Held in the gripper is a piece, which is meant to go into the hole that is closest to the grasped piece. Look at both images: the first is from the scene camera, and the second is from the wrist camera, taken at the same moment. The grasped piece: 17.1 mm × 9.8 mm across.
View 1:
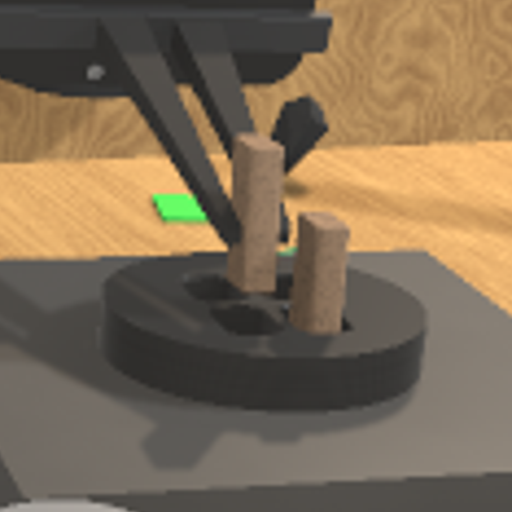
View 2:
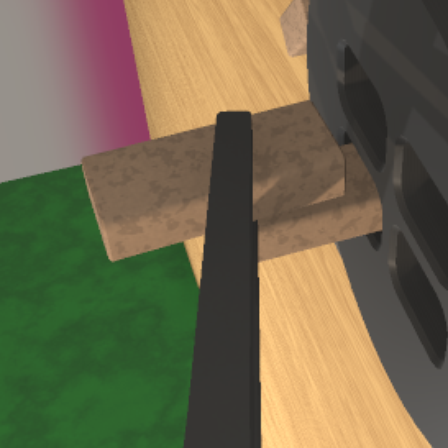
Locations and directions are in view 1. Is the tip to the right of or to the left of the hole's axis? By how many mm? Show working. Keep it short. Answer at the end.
Tip at [250, 285], hole at [245, 320]
Gap along the axis ≈ 8.1 mm
Pushed straight in, it lands at [248, 313]
Its miss has a component of 2.0 px to the right
Scale that way ≈ 3.59 px/mm
Offset = 2.0 / 3.59 = 0.6 mm
Answer: Right, 0.6 mm
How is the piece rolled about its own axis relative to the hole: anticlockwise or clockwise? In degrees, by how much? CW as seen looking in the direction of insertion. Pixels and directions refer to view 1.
Clockwise, 1 degree
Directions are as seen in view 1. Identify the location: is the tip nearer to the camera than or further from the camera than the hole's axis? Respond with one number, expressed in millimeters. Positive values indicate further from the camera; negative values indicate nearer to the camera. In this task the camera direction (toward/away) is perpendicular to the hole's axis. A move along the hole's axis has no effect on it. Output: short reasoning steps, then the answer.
View 1: tip at [250, 285], hole at [245, 320]
View 2: tip at [327, 146], hole at [360, 104]
Let g be the gap along the axis, d the offset away from view 1's camera, and s the offset to the right in view 1
s ≈ 0.6 mm
In view 1 it looks 9.6 mm out along the axis: 0.95 g + 0.32 d = 9.6
In view 2 it looks 5.7 mm across the axis (down is positive): 0.88 d + 0.47 s = 5.7
Solving: g = 8.0 mm, d = 6.2 mm
Answer: 6.2
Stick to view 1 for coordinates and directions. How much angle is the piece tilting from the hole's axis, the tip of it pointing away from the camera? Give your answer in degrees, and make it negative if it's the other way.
-3
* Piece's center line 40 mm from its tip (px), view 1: [258, 143]
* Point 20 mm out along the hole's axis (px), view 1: [251, 250]
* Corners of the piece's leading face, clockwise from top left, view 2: [310, 98], [346, 157], [345, 195], [310, 136]
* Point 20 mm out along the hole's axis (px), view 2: [251, 129]
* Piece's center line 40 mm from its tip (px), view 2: [98, 208]
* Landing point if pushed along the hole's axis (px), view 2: [371, 135]
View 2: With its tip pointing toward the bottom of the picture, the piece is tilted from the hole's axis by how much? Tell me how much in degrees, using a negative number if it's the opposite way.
-2
